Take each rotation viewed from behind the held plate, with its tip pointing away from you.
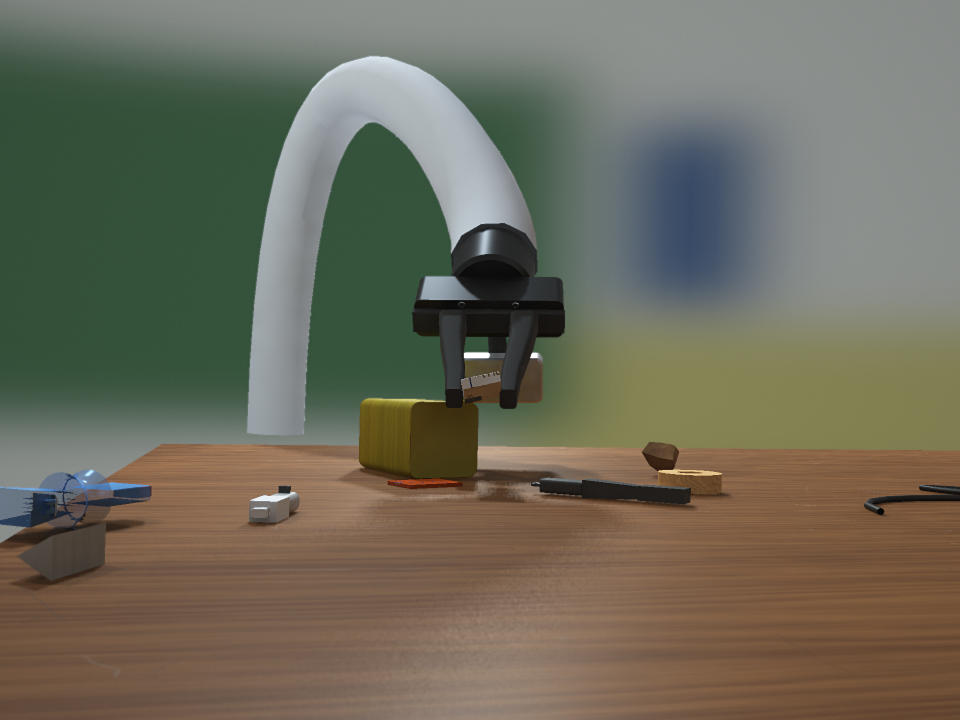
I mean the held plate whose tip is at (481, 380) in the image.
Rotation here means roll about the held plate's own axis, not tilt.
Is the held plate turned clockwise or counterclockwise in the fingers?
clockwise

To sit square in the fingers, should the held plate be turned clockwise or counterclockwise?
counterclockwise
